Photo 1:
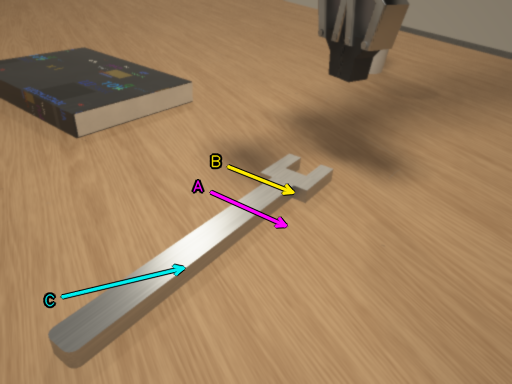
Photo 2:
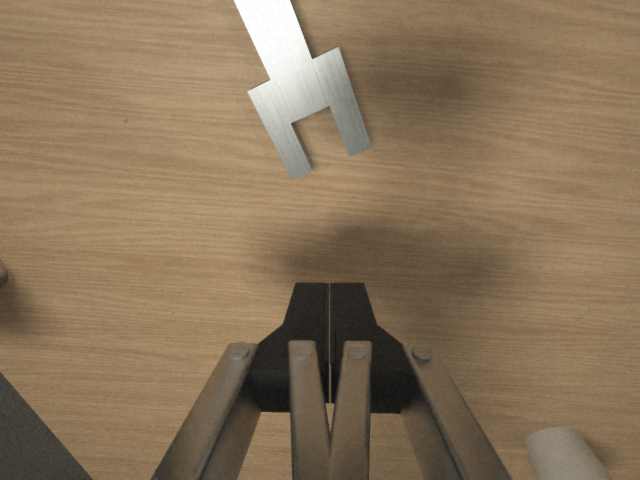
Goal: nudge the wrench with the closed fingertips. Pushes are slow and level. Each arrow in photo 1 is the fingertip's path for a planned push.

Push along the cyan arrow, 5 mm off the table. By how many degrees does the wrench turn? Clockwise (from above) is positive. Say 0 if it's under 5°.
-15
